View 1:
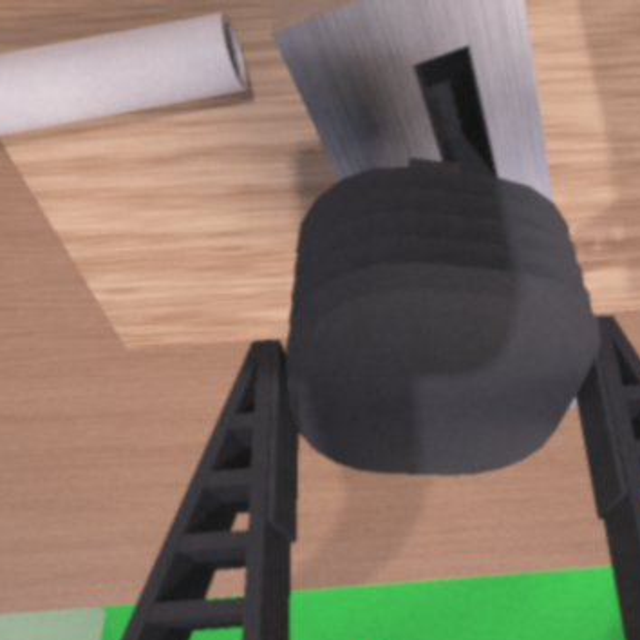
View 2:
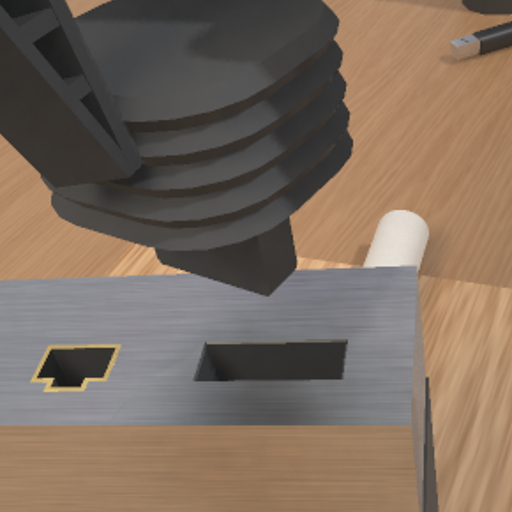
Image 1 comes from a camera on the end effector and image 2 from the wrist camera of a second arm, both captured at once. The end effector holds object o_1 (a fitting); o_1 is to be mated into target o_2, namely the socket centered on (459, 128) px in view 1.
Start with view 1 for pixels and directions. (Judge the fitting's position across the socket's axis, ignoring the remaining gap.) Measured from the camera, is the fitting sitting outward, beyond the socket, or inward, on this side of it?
Outward
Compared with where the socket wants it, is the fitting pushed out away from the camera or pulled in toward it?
Pushed out
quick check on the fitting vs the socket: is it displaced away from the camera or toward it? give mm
away from the camera, 7.8 mm
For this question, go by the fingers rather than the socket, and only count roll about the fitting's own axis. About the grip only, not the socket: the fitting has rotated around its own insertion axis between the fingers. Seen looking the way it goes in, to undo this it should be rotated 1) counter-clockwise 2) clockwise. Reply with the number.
1
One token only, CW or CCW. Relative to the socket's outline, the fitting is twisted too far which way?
CW
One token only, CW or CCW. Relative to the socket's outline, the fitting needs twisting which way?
CCW
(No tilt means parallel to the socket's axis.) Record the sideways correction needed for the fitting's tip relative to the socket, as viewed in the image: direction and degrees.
Left, 2°
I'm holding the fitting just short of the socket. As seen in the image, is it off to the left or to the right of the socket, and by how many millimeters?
To the left, 9.3 mm
